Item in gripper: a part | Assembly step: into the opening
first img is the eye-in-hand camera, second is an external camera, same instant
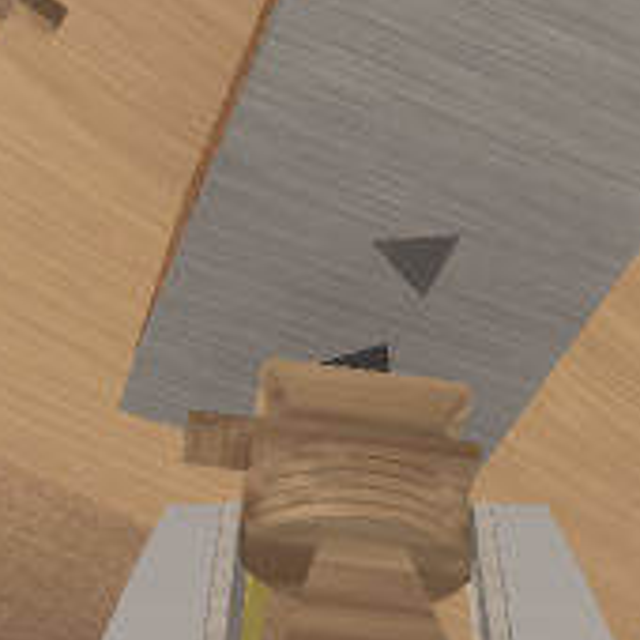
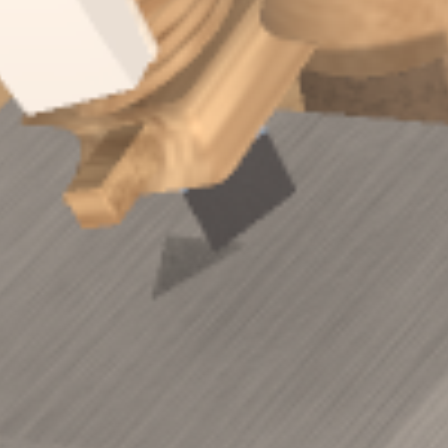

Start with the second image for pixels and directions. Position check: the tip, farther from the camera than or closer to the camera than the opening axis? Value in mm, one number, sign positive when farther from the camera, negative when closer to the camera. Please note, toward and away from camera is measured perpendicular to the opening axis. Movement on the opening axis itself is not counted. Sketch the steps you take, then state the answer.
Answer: The second image: tip at [239, 216], opening at [188, 259]
The first image: tip at [356, 371], opening at [418, 258]
Let g be the gap along the axis, d the offset away from the second image's camera, and s the offset to the right in the second image
s ≈ 6.7 mm
In the second image it looks 1.6 mm out along the axis: 0.86 g + 0.51 d = 1.6
In the first image it looks -8.4 mm across the axis (right is positive): 0.9 d + 0.44 s = -8.4
Solving: g = 9.3 mm, d = -12.6 mm
=> -12.6

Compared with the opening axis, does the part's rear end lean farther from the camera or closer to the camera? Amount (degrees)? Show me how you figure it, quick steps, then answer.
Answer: If it were straight, the part would be seen about 60° from end-on
It's seen about 64° from end-on
Its rear end leans 64 - 60 = 4° farther from the camera, so its tip points closer to the camera
=> farther, 4°

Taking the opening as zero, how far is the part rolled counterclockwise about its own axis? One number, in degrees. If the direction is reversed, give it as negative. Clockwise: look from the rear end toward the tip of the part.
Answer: 13

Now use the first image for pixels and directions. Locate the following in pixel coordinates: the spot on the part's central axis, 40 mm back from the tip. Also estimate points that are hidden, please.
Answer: [357, 627]

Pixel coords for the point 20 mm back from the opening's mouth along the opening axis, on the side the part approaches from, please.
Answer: [419, 359]

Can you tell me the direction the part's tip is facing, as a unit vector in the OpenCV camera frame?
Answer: [0.00, -0.53, 0.85]

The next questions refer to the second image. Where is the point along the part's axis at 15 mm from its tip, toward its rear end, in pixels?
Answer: [179, 98]

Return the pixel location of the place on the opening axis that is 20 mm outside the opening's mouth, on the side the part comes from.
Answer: [116, 109]

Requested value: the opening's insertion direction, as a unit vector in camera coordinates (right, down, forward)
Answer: [0.33, 0.81, 0.48]

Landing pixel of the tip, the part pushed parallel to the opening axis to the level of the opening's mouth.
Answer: [273, 287]

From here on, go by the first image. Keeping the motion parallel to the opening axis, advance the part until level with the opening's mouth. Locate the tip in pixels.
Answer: [359, 326]

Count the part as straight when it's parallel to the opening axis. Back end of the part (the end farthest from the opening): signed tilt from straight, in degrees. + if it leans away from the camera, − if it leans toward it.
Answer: -3°

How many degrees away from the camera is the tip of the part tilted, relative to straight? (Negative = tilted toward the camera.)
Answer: 3°
